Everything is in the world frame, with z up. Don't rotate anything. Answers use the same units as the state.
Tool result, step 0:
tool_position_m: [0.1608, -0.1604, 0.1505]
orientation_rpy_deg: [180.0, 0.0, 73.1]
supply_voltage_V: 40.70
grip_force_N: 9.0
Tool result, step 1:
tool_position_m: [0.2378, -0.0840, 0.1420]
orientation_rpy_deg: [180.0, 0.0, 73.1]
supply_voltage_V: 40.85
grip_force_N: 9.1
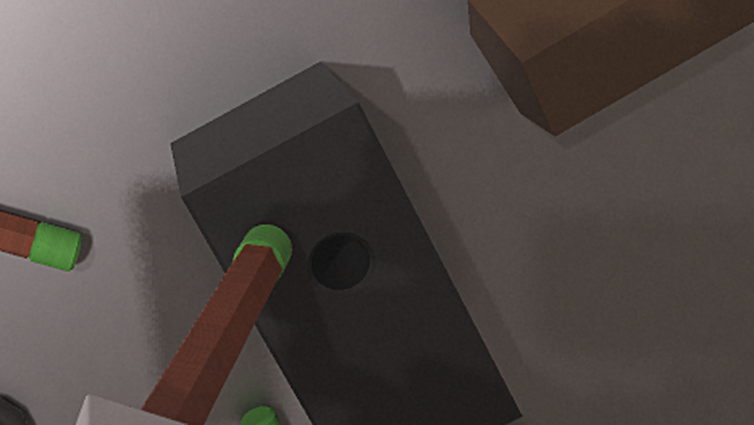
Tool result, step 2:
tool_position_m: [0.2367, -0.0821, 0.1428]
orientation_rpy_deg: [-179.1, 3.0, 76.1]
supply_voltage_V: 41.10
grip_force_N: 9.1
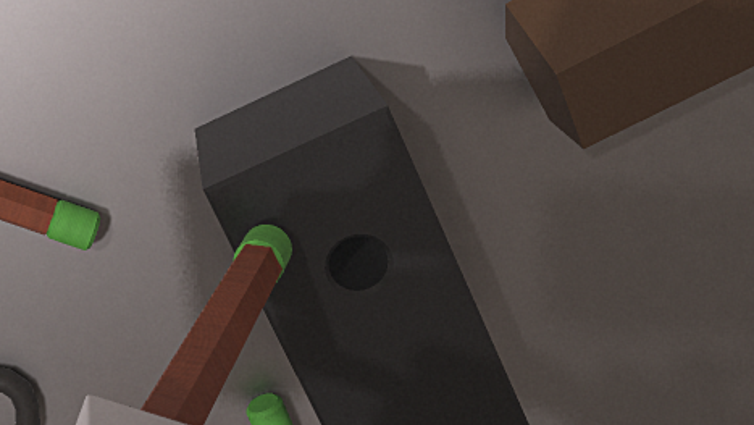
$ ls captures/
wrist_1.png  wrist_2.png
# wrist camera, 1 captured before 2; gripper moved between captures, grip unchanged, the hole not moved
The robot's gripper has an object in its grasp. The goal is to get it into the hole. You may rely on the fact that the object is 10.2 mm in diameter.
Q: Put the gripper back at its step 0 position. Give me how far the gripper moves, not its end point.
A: [-0.0759, -0.0783, 0.0077]

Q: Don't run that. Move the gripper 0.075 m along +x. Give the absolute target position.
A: [0.3117, -0.0821, 0.1428]
